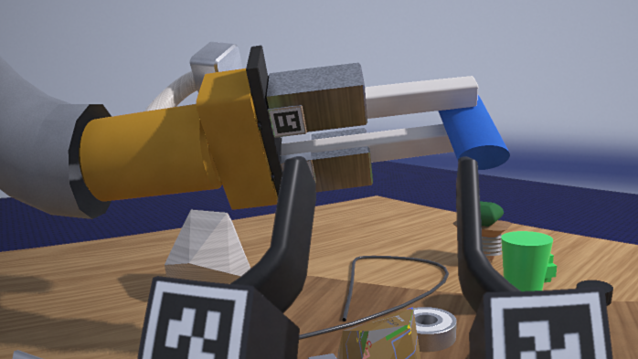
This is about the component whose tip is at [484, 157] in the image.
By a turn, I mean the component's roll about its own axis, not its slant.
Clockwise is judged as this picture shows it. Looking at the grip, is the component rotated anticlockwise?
no
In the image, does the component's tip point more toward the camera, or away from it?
toward
